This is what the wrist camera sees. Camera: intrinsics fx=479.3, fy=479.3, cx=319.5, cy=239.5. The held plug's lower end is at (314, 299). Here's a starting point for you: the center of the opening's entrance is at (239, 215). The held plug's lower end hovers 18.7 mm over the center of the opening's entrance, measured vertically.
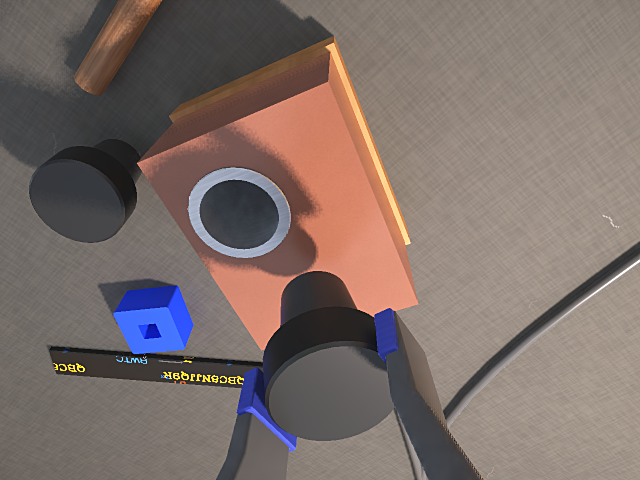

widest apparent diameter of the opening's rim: 80 px
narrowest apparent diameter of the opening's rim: 67 px
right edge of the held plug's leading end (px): (347, 301)
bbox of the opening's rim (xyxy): [199, 179, 278, 249]
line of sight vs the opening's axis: 31.3°
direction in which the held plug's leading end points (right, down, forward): [-0.14, -0.51, 0.85]
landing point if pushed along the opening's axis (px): (316, 269)
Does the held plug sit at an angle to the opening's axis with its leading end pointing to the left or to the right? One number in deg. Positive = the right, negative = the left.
-9.7
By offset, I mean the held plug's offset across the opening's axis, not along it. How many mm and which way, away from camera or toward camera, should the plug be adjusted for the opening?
17.1 mm toward the camera.
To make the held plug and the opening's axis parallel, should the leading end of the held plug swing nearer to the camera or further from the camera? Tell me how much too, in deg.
nearer, 3.3°
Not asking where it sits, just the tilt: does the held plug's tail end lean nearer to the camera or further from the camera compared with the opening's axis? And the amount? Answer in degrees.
nearer, 3.3°
